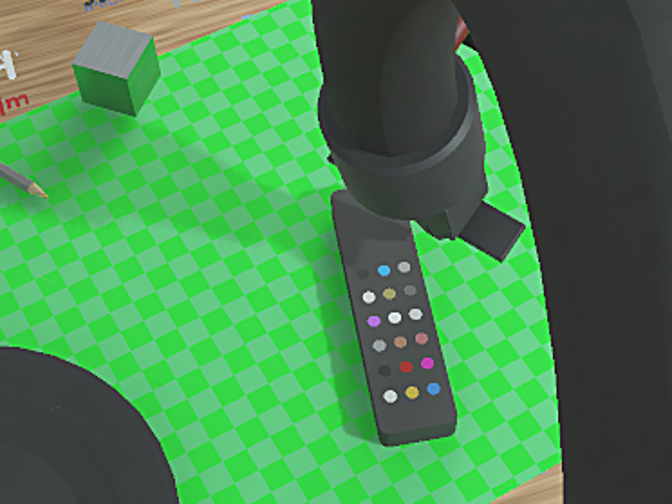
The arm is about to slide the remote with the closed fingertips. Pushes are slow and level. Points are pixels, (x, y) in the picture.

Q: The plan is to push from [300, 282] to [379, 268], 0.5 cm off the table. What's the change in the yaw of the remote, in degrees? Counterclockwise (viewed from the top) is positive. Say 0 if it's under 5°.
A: -17
